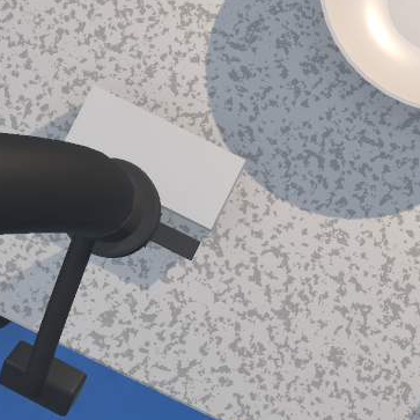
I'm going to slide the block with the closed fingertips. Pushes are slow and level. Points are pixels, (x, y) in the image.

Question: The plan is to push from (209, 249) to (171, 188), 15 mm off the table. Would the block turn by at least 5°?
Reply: Yes.
